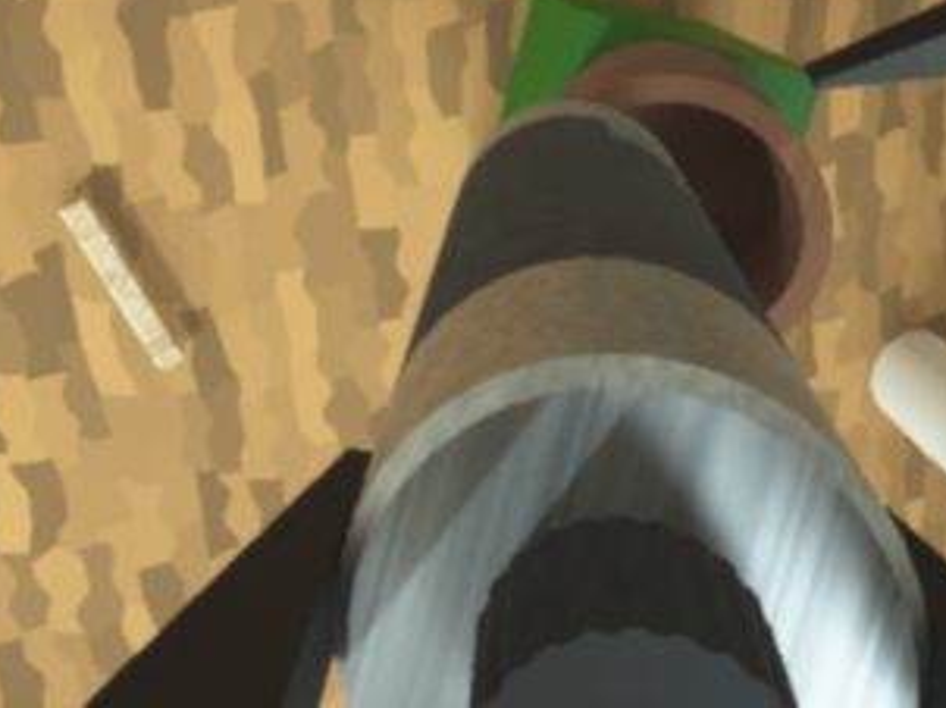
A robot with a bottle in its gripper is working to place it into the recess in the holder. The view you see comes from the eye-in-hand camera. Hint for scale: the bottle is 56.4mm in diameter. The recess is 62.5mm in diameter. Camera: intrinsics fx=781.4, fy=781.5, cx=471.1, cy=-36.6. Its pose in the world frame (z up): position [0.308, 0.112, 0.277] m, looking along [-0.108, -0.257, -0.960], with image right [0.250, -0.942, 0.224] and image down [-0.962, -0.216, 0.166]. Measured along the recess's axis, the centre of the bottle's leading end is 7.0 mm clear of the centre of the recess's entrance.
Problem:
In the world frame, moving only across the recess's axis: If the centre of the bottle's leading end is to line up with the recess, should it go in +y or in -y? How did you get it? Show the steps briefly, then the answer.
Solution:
Move right ≈ 25.4 mm, along [0.26, -0.88, 0.41]
Move away from the camera ≈ 4.1 mm, along [-0.97, -0.23, 0.11]
y: 25.4 × -0.88 + 4.1 × -0.23 = -23.3 mm
Answer: -y
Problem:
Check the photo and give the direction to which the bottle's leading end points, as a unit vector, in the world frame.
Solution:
[-0.06, -0.33, -0.94]
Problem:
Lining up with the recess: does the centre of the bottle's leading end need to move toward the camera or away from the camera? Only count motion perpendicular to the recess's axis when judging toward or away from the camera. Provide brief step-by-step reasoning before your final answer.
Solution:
Leading end at (570, 210), recess at (673, 223)
Gap along the axis ≈ 7.0 mm
Pushed straight in, it lands at (572, 200)
Its miss has a component of 15.5 px toward the camera
Scale that way ≈ 3.82 px/mm
Offset = 15.5 / 3.82 = 4.1 mm
Answer: away
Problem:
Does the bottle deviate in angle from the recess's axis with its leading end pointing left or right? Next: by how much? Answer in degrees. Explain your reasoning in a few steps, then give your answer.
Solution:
Leading end at (570, 210)
50 mm back along its center line: (581, 302)
If it were straight, that would be at (552, 309)
The difference has a component of 29.2 px right
At about 5.39 px/mm, that's 29.2 / 5.39 = 5.4 mm
Its back end leans asin(5.4 / 50) = 6° that way, so its leading end points left
Answer: left, 6°
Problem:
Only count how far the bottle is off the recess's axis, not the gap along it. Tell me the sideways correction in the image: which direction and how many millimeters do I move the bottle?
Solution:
Right, 25.4 mm
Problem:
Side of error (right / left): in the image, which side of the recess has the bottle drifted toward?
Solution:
Left
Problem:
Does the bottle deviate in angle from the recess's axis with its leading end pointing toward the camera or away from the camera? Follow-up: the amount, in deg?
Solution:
away, 2°
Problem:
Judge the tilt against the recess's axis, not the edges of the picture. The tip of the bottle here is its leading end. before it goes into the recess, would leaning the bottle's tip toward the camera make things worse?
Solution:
no
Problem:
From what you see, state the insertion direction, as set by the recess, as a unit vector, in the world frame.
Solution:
[0.00, -0.42, -0.91]
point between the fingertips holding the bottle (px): (606, 512)
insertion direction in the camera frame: [0.19, -0.06, 0.98]
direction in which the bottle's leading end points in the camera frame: [0.09, -0.03, 1.00]
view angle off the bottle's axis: 19°
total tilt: 7°
